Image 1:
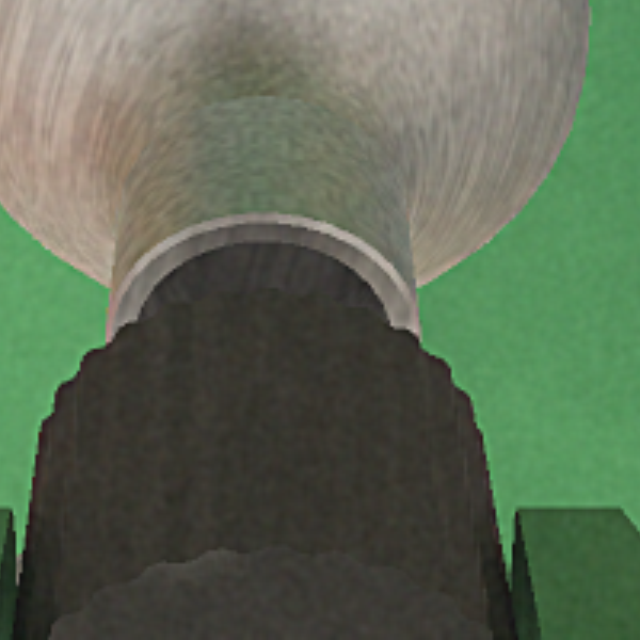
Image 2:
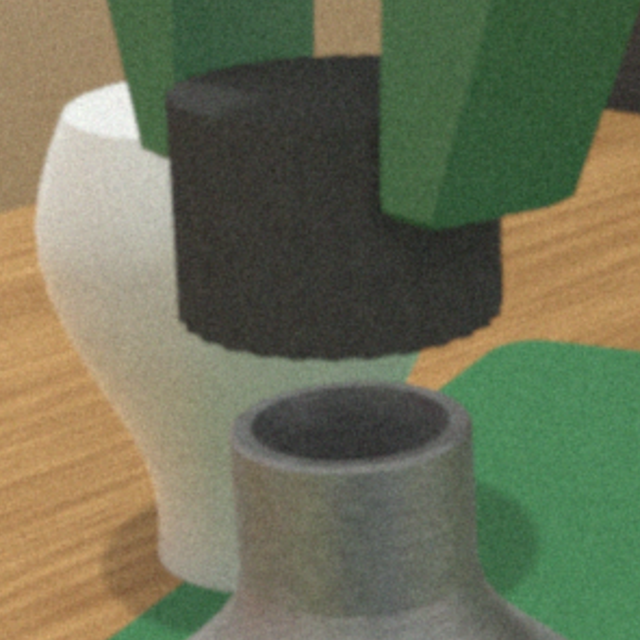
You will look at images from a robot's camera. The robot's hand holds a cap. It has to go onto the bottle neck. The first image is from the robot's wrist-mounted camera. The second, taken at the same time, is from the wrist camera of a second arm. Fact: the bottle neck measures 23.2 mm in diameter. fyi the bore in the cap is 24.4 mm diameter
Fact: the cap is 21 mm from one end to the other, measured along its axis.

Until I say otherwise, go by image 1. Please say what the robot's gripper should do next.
It's lined up and straight, so guide it straight on.

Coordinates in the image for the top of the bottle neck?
[263, 346]

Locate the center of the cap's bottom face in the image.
[260, 470]

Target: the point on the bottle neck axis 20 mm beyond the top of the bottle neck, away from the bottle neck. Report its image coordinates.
[262, 570]

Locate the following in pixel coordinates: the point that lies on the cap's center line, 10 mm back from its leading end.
[262, 591]

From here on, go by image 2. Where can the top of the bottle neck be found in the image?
[349, 421]

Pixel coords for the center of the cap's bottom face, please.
[339, 306]

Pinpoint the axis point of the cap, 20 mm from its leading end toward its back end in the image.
[332, 96]

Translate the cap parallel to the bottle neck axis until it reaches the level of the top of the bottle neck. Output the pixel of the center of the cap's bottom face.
[346, 421]

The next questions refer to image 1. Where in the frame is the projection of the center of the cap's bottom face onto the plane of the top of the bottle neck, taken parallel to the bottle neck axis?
[260, 348]
